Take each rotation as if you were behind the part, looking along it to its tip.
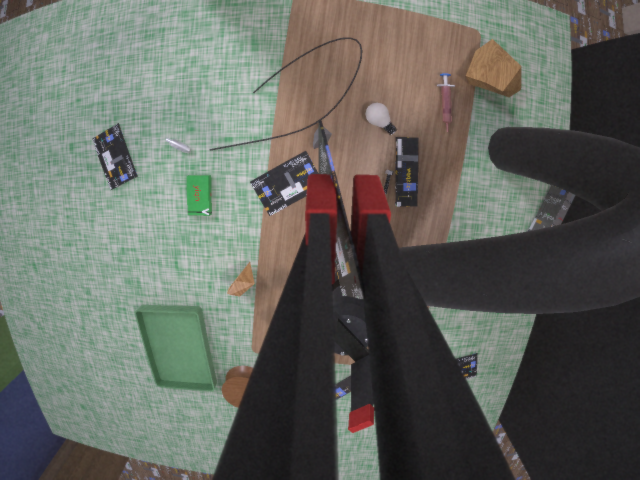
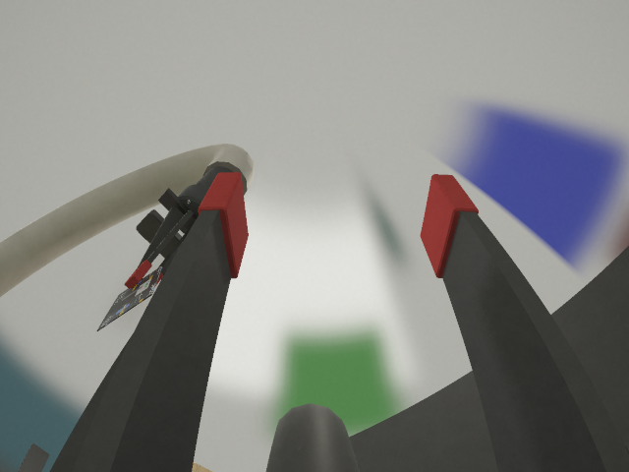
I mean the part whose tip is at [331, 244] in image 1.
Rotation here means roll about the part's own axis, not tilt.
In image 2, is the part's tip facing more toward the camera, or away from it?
Toward

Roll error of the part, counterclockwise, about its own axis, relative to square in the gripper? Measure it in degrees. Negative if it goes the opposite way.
+13.3
